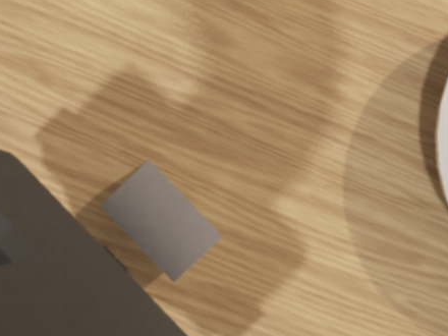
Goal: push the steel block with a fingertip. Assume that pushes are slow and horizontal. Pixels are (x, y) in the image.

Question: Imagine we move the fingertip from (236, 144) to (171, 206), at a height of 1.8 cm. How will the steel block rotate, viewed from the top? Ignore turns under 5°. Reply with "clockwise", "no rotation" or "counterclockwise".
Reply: no rotation
